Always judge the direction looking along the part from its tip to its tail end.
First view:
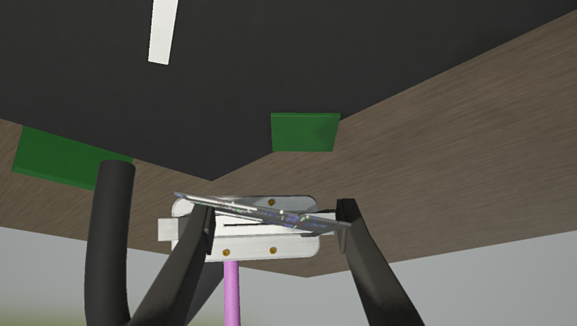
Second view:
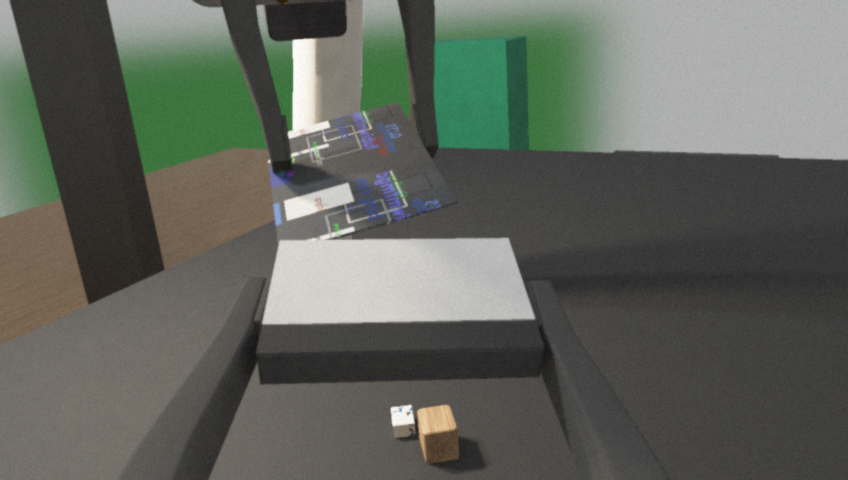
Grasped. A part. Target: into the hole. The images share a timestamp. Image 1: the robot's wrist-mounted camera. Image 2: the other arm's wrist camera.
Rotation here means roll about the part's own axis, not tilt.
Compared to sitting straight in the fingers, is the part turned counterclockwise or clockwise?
Counterclockwise
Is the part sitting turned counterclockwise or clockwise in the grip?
Counterclockwise
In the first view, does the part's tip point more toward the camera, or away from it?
Away
